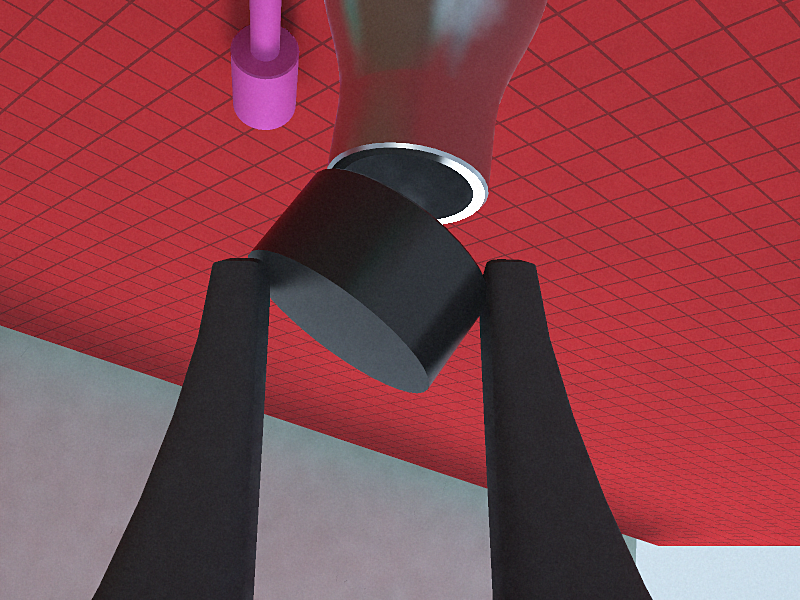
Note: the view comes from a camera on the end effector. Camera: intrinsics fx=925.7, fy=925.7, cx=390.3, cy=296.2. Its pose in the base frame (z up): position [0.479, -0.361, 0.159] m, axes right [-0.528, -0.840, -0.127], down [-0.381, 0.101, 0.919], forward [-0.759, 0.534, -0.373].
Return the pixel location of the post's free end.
x=406, y=189

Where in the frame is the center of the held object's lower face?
x=399, y=242

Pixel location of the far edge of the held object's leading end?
x=394, y=282

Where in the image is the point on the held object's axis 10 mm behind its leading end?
x=346, y=311

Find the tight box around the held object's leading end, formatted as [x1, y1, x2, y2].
[312, 166, 490, 312]

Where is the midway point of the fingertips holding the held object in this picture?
x=374, y=276

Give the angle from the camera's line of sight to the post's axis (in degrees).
61.4

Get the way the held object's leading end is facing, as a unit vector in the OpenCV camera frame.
[0.57, -0.76, 0.31]

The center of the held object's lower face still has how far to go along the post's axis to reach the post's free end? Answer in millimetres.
6.8 mm

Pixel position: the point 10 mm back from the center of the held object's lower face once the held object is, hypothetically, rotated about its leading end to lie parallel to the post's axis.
x=387, y=326

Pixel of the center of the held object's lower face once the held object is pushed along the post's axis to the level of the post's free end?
x=406, y=189

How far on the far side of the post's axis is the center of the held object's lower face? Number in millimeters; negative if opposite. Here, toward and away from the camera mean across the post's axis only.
0.0

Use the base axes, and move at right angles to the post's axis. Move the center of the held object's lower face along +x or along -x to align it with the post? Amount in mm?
0.0 mm

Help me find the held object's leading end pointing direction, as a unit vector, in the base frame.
[-0.25, -0.39, -0.89]

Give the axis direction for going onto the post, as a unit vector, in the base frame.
[0.00, 0.00, -1.00]
